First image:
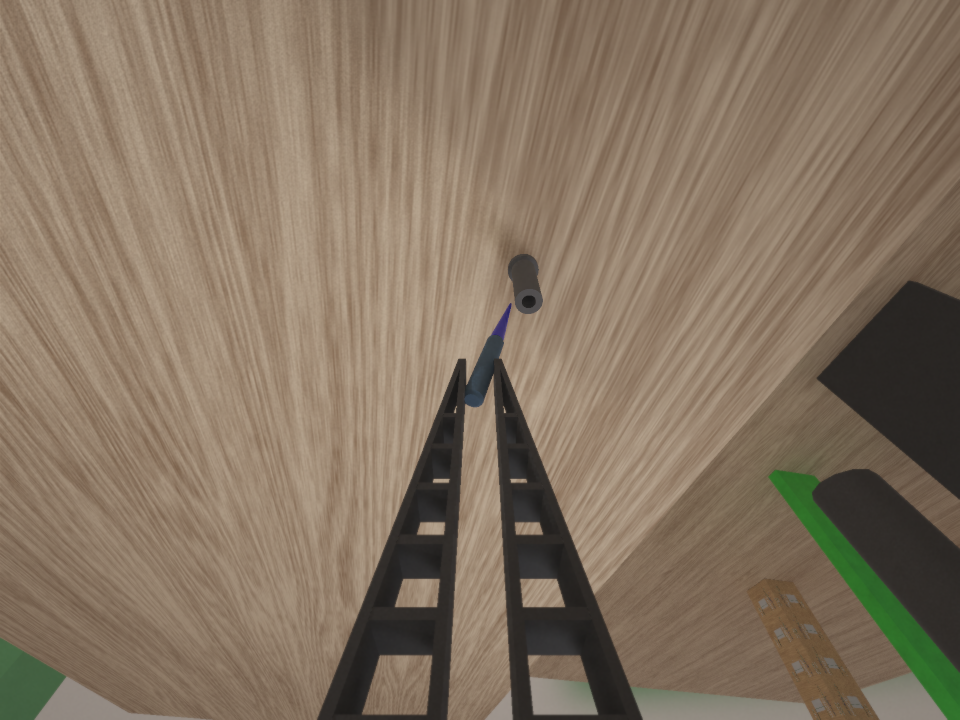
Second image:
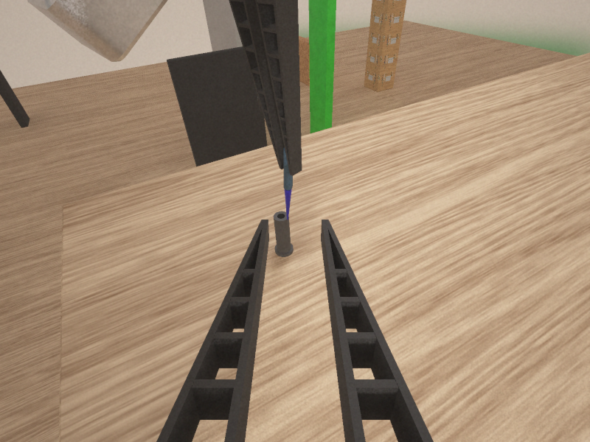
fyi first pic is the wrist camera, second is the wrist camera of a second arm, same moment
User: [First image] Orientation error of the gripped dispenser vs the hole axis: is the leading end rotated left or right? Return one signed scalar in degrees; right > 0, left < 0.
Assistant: 10
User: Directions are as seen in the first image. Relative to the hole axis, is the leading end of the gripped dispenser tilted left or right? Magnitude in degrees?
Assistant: right, 10°
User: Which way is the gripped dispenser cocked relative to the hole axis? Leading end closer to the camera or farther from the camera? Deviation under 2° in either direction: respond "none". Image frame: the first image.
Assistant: farther
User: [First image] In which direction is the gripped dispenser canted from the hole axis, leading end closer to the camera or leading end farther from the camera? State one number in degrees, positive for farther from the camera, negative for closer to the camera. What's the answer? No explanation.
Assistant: 6
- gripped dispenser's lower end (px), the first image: (510, 304)
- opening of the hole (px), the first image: (528, 301)
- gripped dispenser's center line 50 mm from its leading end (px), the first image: (488, 358)
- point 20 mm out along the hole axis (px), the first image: (532, 323)
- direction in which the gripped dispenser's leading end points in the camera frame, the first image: [0.22, -0.51, 0.83]
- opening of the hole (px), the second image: (281, 216)
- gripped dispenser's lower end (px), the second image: (287, 219)
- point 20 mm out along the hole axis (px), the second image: (279, 197)
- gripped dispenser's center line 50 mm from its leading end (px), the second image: (288, 175)
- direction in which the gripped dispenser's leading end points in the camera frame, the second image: [-0.03, 0.61, 0.79]
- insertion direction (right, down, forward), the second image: [0.04, 0.75, 0.66]
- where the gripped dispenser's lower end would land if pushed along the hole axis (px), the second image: (287, 220)
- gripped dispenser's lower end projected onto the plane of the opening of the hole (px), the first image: (510, 302)
